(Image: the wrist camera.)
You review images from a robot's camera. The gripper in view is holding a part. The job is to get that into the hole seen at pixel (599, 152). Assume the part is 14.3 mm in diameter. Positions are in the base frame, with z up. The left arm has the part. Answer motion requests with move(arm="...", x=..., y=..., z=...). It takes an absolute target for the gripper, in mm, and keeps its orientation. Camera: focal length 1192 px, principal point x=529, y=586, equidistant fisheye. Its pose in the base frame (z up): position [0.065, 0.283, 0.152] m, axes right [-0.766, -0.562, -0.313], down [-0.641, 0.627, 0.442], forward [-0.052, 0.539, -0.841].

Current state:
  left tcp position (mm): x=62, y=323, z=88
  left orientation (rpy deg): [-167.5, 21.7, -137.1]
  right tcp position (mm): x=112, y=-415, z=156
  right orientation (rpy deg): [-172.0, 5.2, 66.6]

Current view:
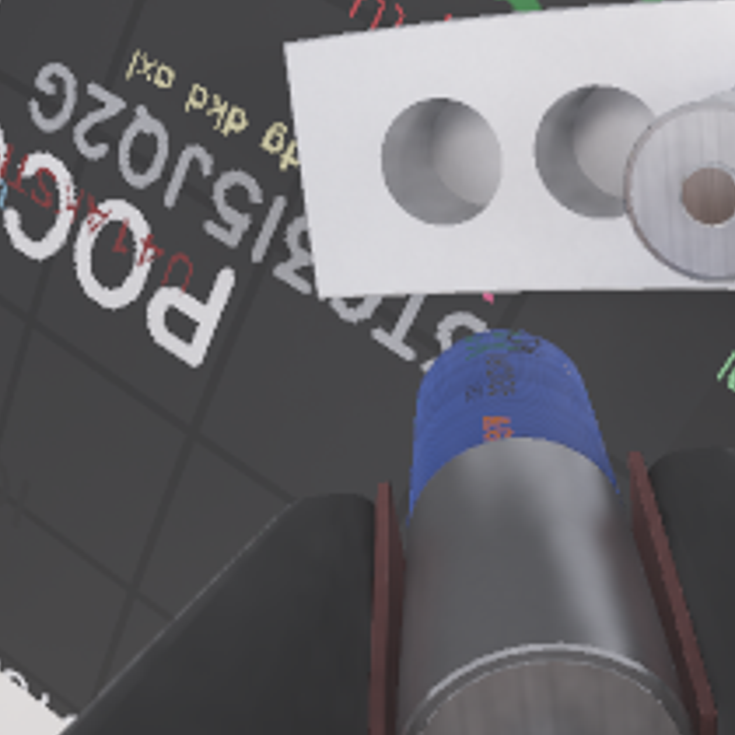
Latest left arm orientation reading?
[-167.5, 21.7, -137.1]
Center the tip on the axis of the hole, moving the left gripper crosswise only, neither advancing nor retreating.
move(arm="left", x=74, y=310, z=88)
